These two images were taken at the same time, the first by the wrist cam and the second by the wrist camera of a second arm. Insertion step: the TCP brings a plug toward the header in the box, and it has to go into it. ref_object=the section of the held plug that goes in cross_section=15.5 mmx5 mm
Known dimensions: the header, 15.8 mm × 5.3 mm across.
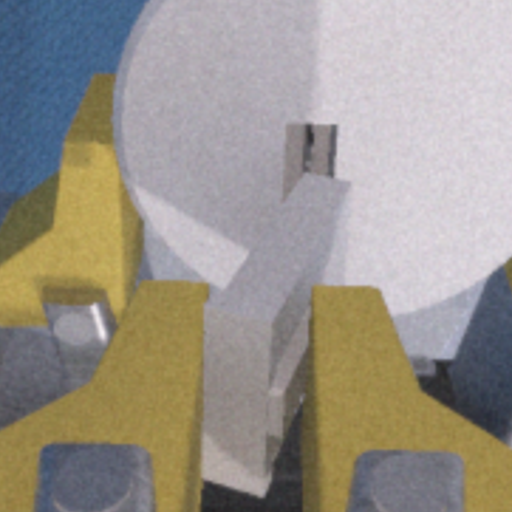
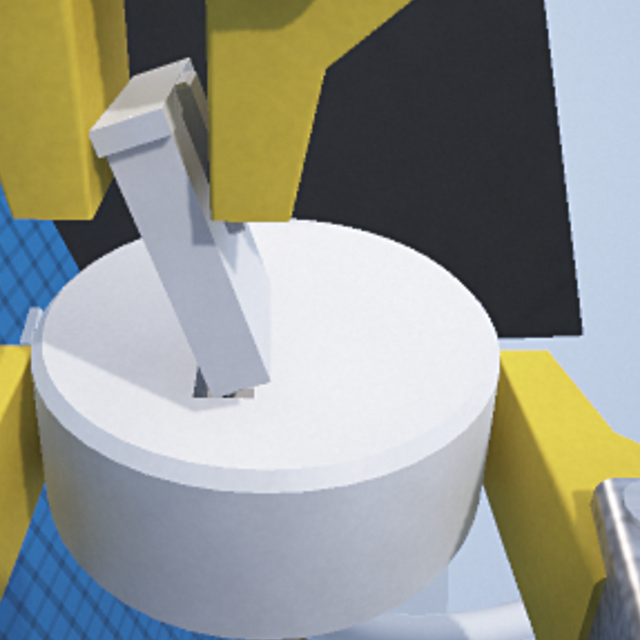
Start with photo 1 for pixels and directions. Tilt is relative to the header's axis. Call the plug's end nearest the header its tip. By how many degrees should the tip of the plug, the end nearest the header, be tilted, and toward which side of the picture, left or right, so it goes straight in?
19° to the left

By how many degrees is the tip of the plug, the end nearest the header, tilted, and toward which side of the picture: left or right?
19° to the right

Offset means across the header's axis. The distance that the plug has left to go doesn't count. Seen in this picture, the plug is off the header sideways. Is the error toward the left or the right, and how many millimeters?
Toward the right, 1.4 mm

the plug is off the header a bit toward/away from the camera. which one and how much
away, 4.0 mm

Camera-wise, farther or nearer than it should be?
Farther

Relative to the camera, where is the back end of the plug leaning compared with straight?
Toward the camera

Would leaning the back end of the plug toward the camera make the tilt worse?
Yes

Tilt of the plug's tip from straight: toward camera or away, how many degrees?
Away, 2°
